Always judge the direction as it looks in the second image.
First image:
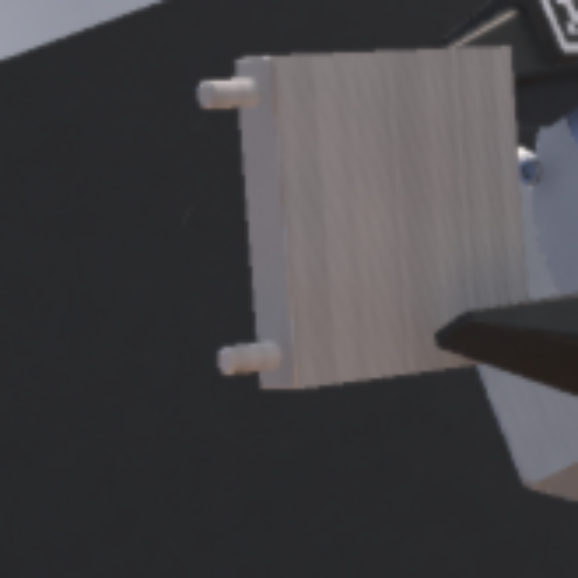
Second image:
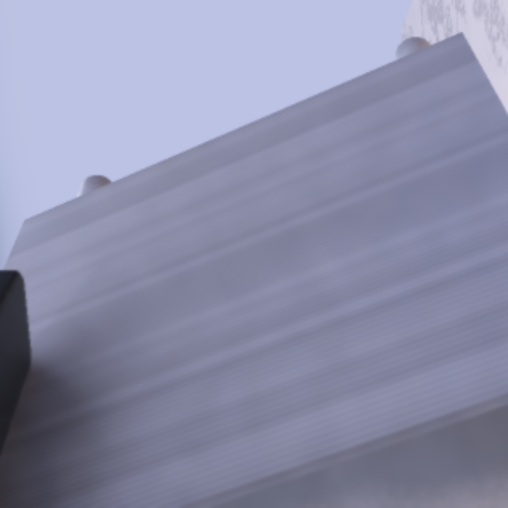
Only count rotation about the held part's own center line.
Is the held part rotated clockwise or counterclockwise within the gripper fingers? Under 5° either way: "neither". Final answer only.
counterclockwise
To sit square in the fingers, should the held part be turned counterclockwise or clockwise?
clockwise
